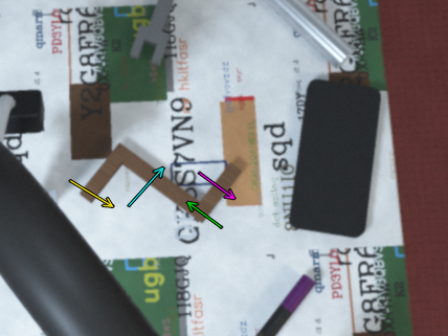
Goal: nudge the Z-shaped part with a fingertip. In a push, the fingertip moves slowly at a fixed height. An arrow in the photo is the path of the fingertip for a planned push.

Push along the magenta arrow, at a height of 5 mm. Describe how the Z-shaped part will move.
It slides, and turns clockwise by about 10° (seen from above).
